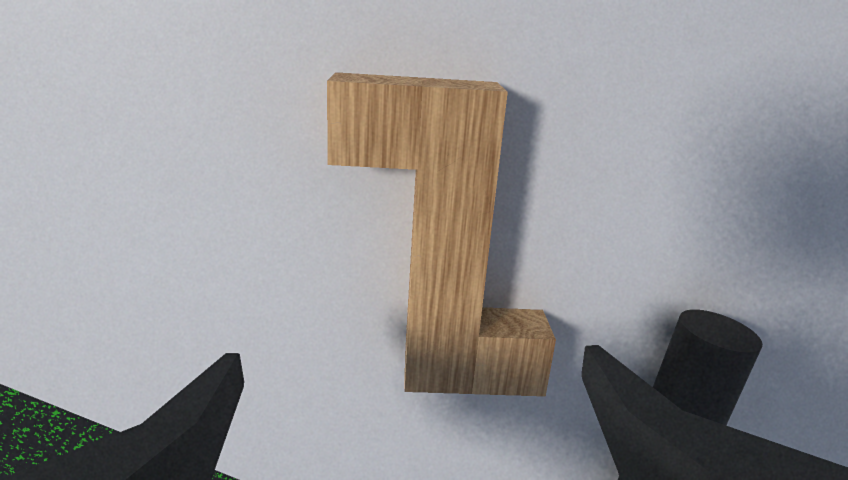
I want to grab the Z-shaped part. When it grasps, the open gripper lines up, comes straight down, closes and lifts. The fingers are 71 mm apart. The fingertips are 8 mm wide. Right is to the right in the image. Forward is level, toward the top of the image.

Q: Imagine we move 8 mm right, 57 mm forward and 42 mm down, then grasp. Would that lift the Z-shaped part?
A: No.
